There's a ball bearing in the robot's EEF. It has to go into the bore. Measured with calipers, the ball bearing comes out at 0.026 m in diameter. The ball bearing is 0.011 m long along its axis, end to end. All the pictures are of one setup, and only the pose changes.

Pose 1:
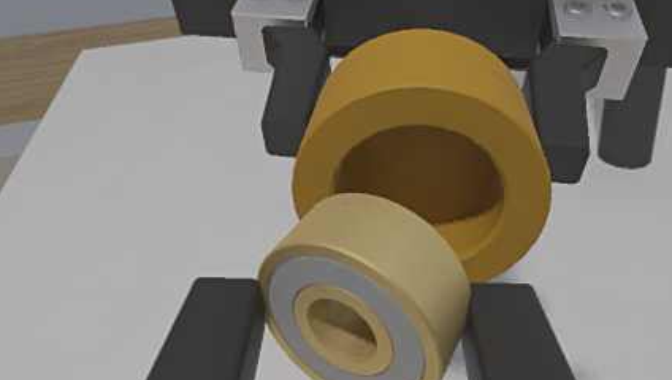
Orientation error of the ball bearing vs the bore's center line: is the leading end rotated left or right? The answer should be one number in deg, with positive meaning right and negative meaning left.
21.5
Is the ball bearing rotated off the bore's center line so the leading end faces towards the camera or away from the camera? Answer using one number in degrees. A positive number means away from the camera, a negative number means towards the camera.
0.0
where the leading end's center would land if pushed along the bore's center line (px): [386, 210]
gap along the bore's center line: 14 mm

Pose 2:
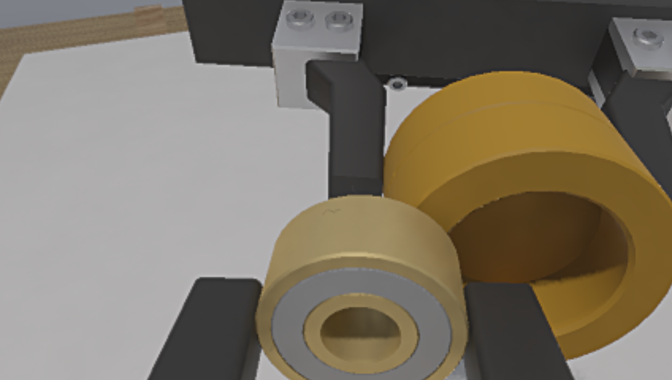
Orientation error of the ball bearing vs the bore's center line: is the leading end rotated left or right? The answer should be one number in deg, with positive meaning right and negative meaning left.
2.0
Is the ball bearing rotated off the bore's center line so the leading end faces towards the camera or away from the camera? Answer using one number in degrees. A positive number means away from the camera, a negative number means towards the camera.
0.8
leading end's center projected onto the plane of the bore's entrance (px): [364, 266]
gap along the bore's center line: 1 mm

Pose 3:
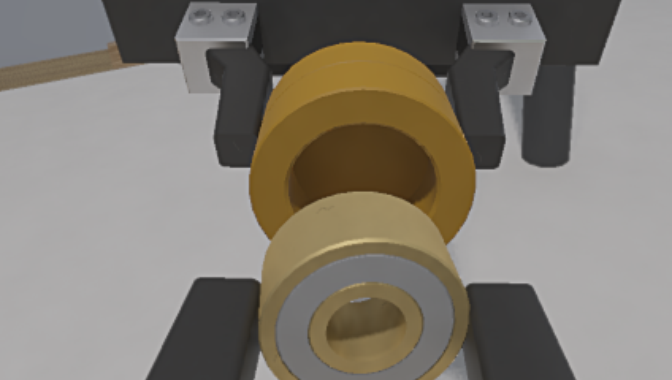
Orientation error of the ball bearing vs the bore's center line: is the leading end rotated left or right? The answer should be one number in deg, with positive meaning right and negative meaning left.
-5.1
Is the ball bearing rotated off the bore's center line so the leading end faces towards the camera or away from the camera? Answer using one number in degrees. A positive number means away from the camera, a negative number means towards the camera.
3.7
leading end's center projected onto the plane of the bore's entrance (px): [351, 182]
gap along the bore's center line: 23 mm

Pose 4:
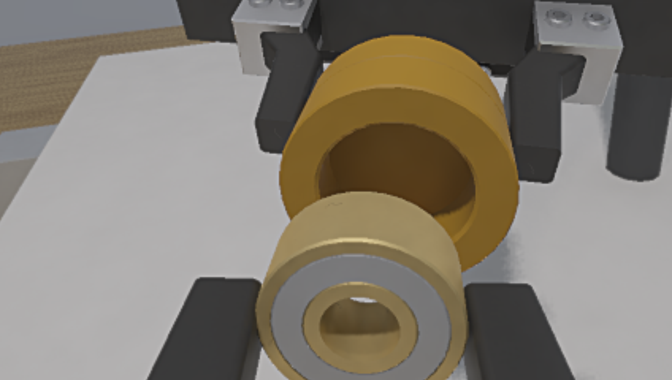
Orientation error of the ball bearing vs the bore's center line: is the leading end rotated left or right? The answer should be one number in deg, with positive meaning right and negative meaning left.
-2.3
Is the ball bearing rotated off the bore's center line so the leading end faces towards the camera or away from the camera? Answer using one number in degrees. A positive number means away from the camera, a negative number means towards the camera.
5.8
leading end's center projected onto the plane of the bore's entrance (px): [379, 193]
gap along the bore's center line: 19 mm

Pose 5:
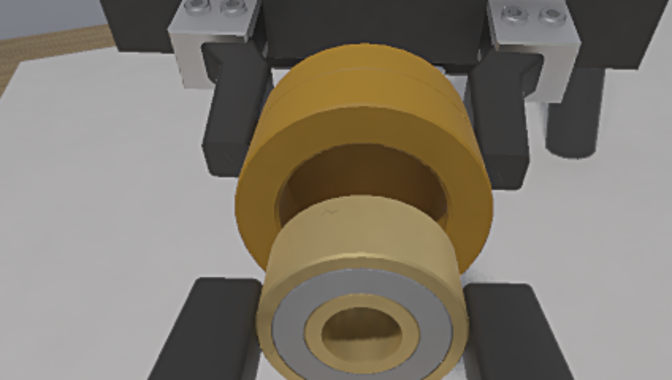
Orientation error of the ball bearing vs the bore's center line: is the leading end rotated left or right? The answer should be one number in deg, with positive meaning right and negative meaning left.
0.0
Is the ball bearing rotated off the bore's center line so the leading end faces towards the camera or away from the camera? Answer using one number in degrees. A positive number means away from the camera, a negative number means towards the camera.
0.0
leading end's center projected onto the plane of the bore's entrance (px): [363, 218]
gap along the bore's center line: 11 mm
